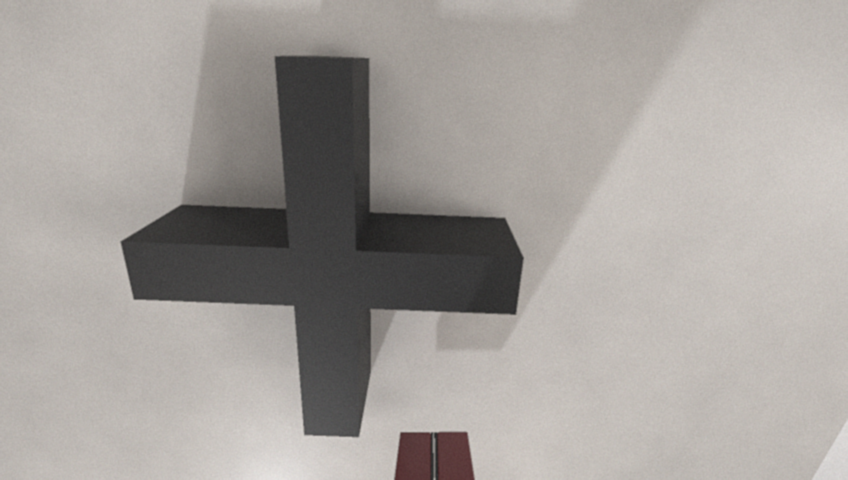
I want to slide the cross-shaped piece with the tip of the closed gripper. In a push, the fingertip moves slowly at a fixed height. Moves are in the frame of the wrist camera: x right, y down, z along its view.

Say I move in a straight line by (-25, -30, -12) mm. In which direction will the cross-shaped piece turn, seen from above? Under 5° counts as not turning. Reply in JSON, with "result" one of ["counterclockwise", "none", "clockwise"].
{"result": "clockwise"}
